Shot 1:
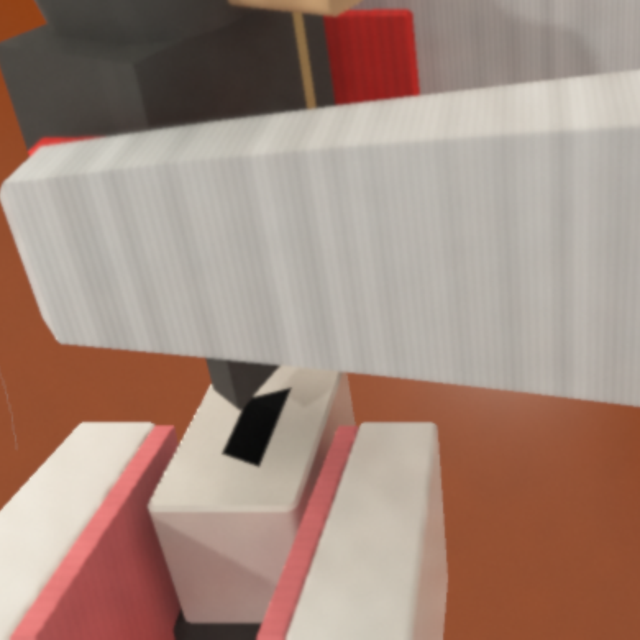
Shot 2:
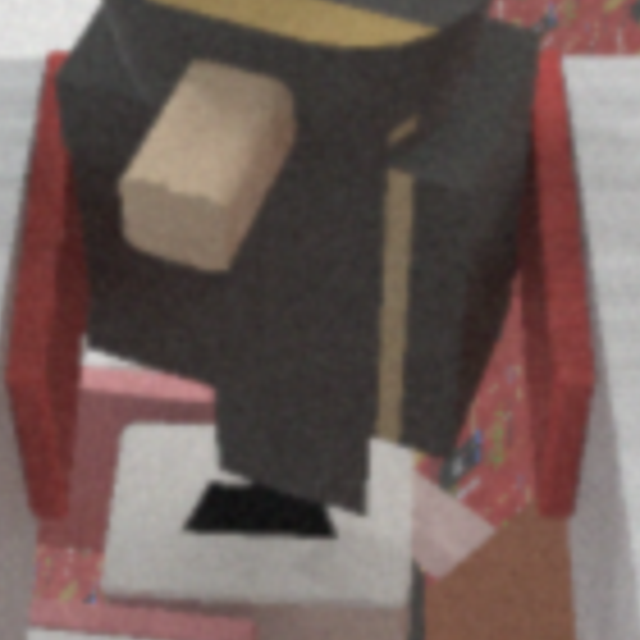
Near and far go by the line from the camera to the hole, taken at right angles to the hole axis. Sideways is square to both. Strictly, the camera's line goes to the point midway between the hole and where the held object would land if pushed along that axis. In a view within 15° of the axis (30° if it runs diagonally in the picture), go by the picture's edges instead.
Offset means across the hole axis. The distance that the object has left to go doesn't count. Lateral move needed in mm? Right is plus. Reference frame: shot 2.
-3 mm
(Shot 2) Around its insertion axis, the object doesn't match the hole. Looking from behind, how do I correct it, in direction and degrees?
Counter-clockwise by 17°
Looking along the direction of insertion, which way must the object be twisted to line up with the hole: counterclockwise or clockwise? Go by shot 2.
counterclockwise
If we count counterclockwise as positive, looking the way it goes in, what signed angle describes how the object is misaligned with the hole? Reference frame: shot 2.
-17°
